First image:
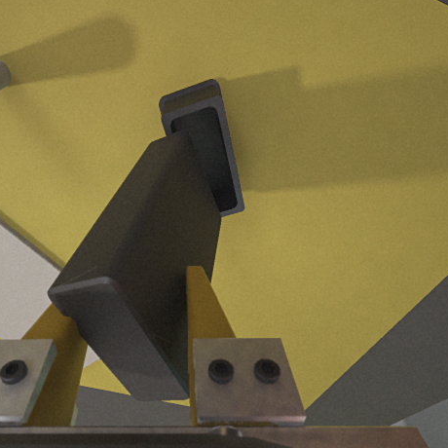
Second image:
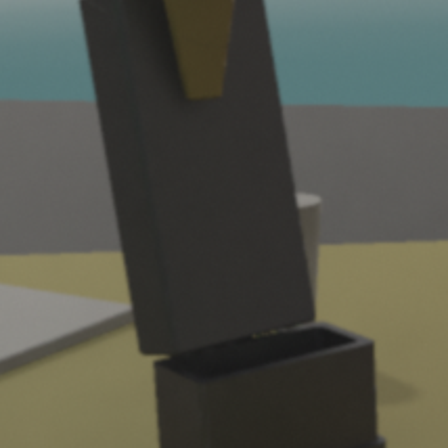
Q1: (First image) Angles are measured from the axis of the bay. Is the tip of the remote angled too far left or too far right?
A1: Too far right
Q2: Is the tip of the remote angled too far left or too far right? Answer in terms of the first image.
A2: Too far right
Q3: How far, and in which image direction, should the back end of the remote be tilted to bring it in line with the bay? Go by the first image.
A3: 11° to the right
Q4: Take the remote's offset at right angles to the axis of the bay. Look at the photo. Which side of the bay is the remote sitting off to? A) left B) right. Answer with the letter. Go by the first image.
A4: A
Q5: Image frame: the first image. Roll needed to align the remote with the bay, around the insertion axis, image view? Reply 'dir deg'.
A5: cw 6
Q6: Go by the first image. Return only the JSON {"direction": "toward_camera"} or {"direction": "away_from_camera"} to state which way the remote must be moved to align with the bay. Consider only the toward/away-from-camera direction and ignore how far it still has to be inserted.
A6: {"direction": "toward_camera"}
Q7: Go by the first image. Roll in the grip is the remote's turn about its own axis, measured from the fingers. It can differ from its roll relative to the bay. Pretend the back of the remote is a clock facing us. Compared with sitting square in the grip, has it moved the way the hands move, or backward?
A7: It has moved backward, 23°.
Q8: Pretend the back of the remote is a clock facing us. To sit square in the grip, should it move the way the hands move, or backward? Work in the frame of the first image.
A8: It should move the way the hands move, 23°.
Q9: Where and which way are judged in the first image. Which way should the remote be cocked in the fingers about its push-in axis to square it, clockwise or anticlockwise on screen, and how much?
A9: clockwise, 23°
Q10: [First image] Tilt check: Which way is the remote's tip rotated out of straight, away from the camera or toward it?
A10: The tip is rotated 2° toward the camera.
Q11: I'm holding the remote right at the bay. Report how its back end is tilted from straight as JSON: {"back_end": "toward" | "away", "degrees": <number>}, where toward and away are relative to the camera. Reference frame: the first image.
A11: {"back_end": "away", "degrees": 2}
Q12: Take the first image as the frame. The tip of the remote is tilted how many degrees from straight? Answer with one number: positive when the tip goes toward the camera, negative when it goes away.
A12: +2°
